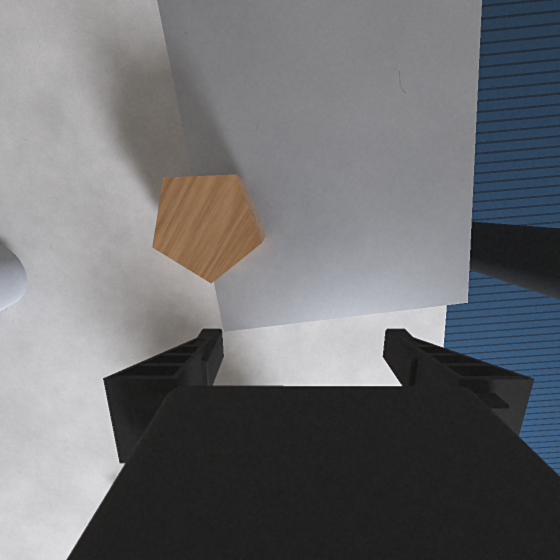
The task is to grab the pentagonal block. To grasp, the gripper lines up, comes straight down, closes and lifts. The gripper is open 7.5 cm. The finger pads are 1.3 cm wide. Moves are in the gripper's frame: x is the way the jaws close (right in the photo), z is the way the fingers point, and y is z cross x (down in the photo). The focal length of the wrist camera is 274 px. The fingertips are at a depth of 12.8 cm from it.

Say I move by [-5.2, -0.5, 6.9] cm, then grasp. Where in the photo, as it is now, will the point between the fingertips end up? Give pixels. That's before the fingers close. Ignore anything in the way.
[222, 289]

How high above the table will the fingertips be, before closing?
2.4 cm

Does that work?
No.

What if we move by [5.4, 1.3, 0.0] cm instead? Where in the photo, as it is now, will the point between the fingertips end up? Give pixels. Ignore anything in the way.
[414, 368]

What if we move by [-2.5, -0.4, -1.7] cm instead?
[245, 355]
